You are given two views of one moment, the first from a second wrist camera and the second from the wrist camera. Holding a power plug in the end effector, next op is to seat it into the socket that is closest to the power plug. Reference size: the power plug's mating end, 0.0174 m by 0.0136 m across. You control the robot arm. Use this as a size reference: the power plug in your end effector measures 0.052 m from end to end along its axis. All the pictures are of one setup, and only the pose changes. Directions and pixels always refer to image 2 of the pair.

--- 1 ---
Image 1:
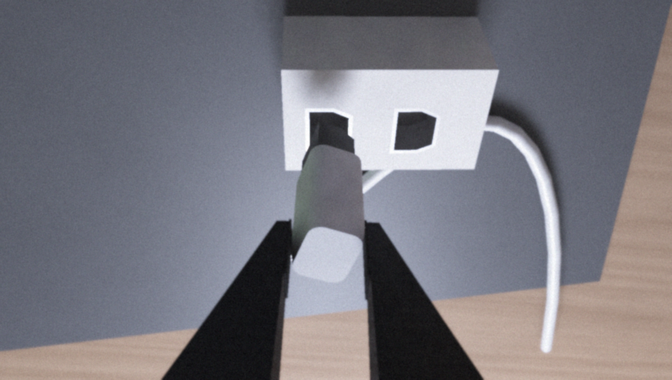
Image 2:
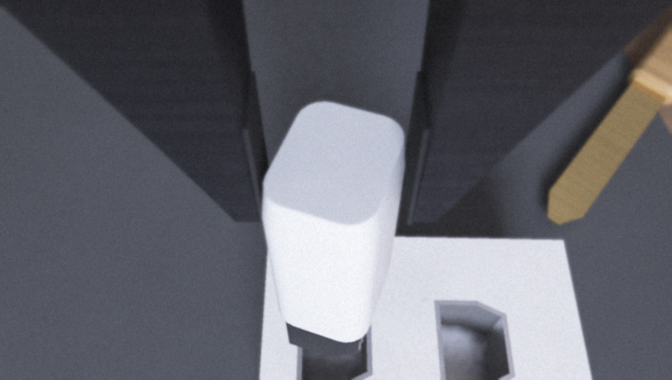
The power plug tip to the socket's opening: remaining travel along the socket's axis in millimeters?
11 mm

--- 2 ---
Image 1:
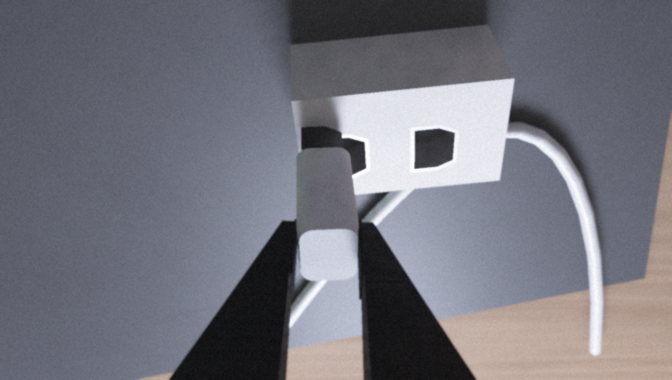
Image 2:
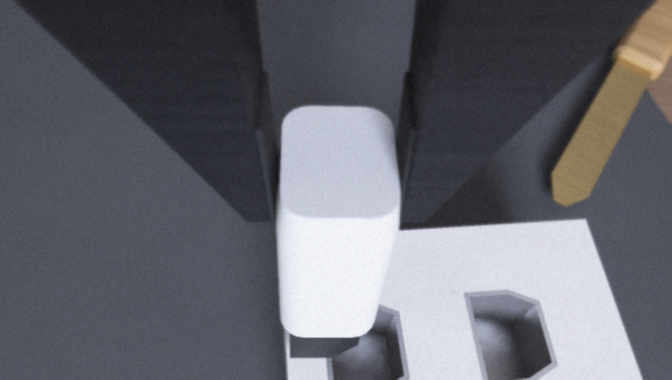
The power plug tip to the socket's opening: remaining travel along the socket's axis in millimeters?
1 mm

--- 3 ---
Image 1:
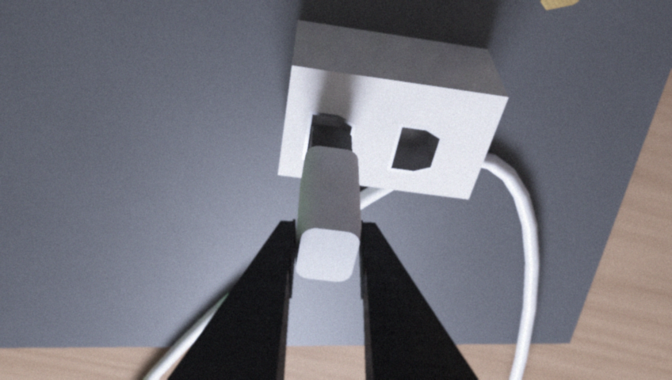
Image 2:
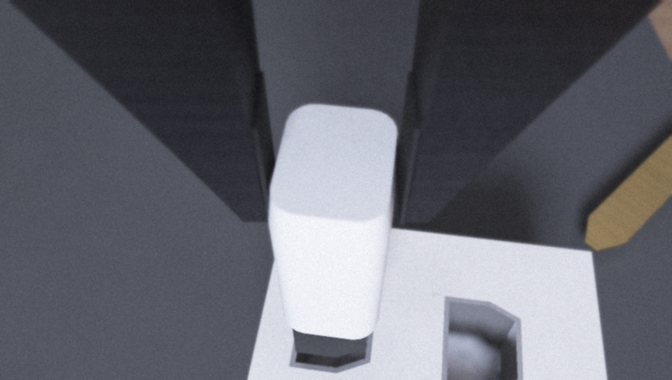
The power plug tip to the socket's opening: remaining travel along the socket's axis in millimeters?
5 mm

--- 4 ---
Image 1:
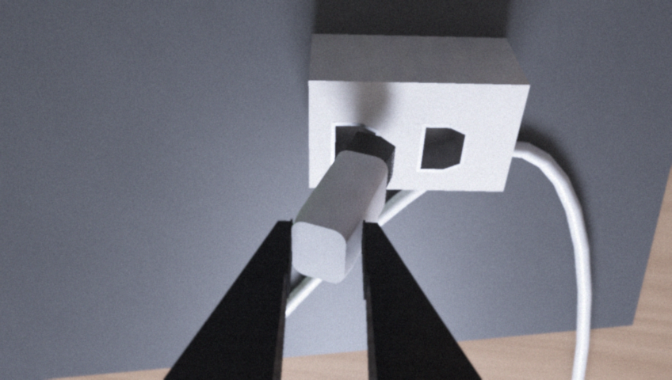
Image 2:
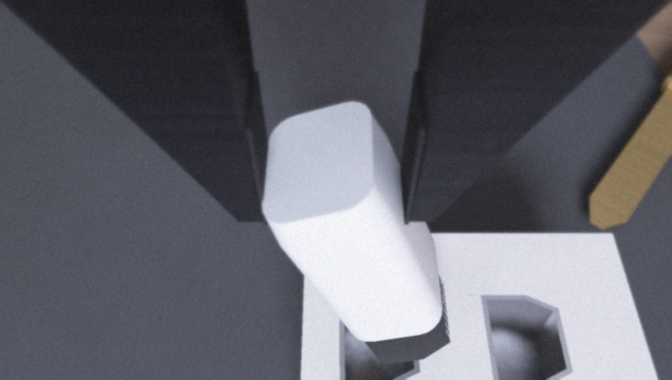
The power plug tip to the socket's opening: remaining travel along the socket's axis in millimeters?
7 mm

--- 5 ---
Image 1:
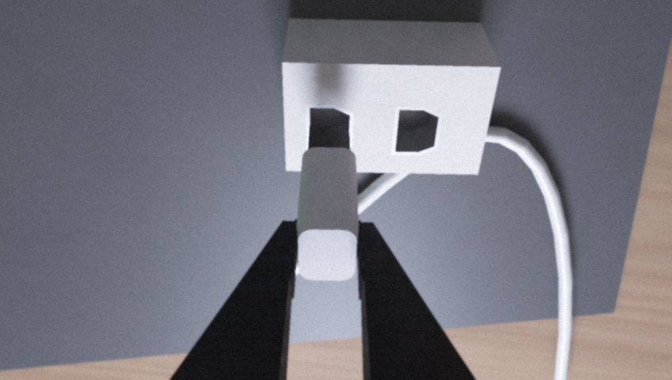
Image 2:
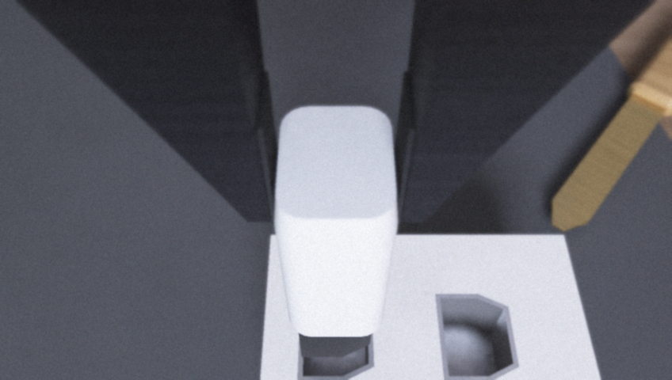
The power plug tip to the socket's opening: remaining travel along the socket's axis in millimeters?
10 mm

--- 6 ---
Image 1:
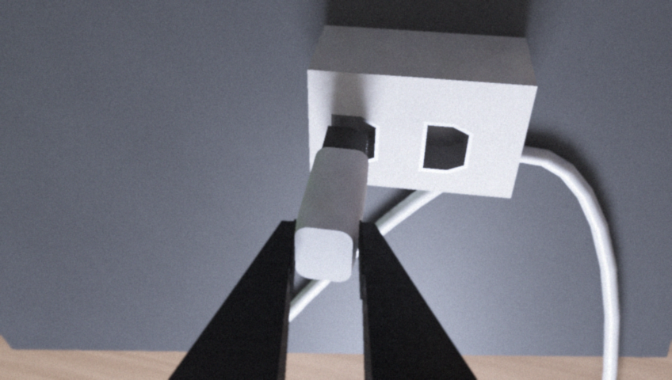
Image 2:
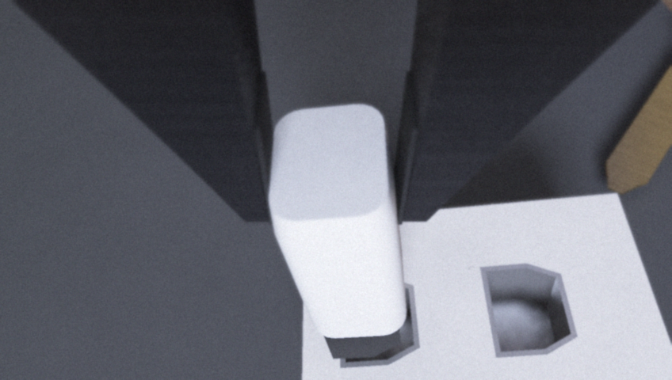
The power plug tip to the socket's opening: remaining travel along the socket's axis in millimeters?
4 mm
